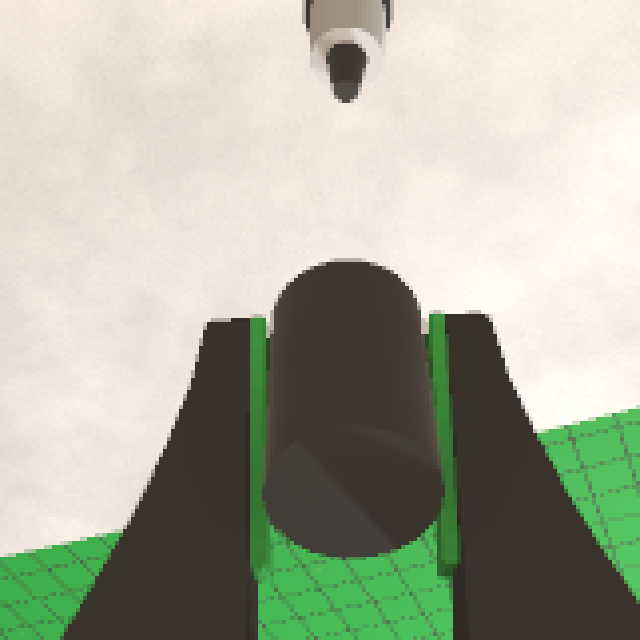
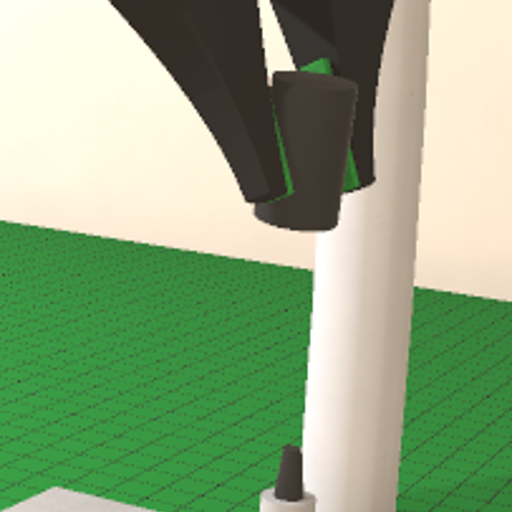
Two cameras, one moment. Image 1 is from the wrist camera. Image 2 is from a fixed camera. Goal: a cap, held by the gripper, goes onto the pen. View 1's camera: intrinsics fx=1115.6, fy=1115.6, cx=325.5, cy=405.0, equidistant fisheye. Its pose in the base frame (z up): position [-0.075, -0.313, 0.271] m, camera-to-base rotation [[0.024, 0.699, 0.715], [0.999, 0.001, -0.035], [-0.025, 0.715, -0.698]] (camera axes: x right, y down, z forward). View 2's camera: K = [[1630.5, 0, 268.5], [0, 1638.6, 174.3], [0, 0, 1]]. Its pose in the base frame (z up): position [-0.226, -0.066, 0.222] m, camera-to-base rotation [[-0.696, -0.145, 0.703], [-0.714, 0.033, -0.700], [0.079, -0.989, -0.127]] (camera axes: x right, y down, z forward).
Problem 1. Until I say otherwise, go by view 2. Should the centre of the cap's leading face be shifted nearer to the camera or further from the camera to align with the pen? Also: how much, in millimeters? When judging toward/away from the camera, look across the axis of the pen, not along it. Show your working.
View 2: leading end at (295, 219), pen at (292, 448)
View 1: leading end at (346, 322), pen at (345, 91)
Let g be the gap along the axis, d the offset away from view 2's camera, and s the offset to the right in view 2
s ≈ -3.5 mm
In view 2 it looks 48.0 mm out along the axis: 0.96 g + 0.29 d = 48.0
In view 1 it looks 0.8 mm across the axis (right is positive): -0.7 d - 0.72 s = 0.8
Solving: g = 49.3 mm, d = 2.5 mm
=> nearer, 2.5 mm
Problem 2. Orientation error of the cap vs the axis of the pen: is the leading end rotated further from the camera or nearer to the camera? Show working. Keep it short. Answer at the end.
If it were straight, the cap would be seen about 81° from end-on
It's seen about 75° from end-on
Its rear end leans 81 - 75 = 6° nearer to the camera, so its leading end points further from the camera
=> further
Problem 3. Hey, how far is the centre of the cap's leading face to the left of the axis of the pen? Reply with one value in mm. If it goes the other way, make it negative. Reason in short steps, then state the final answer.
Leading end at (295, 219), pen at (292, 448)
Gap along the axis ≈ 49.4 mm
Pushed straight on, it lands at (277, 443)
Its miss has a component of 15.9 px to the left
Scale that way ≈ 4.59 px/mm
Offset = 15.9 / 4.59 = 3.5 mm
=> 3.5
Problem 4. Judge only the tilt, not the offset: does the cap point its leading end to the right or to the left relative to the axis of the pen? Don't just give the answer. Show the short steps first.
Leading end at (295, 219)
30 mm back along its center line: (314, 82)
If it were straight, that would be at (306, 80)
The difference has a component of 8.4 px to the right
At about 4.73 px/mm, that's 8.4 / 4.73 = 1.8 mm
Its rear end leans asin(1.8 / 30) = 3° that way, so its leading end points to the left
=> left
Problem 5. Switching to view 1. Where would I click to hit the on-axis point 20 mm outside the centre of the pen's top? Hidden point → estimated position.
(344, 161)
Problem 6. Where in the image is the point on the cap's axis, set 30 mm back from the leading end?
(353, 491)
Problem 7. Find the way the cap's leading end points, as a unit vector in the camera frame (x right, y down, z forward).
[-0.01, -0.63, 0.78]
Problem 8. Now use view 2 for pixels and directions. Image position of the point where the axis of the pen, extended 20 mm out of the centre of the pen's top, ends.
(300, 357)
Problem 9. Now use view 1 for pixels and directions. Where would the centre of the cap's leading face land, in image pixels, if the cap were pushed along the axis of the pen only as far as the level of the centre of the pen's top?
(350, 115)
